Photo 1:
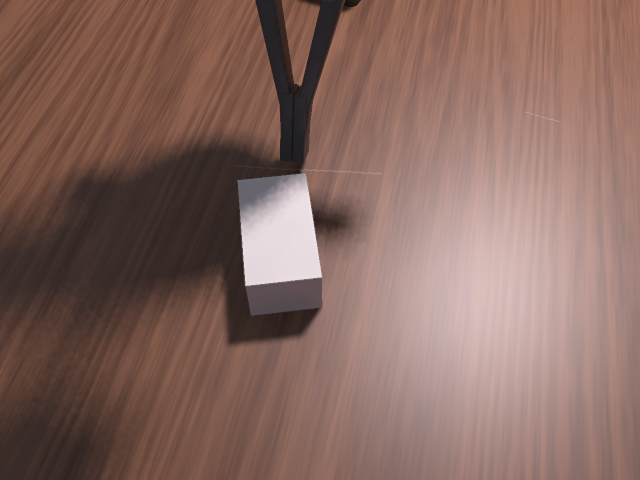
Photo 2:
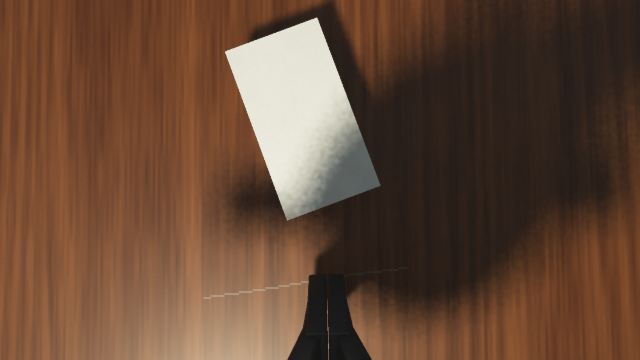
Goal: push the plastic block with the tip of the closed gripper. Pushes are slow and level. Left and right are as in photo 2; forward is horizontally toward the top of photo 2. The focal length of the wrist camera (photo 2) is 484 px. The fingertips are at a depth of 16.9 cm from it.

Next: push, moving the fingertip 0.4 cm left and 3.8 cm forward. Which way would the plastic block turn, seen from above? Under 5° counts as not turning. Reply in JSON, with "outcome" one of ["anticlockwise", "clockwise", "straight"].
{"outcome": "straight"}

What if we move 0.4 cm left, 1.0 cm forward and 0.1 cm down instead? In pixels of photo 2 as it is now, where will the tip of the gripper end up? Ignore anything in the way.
(315, 262)
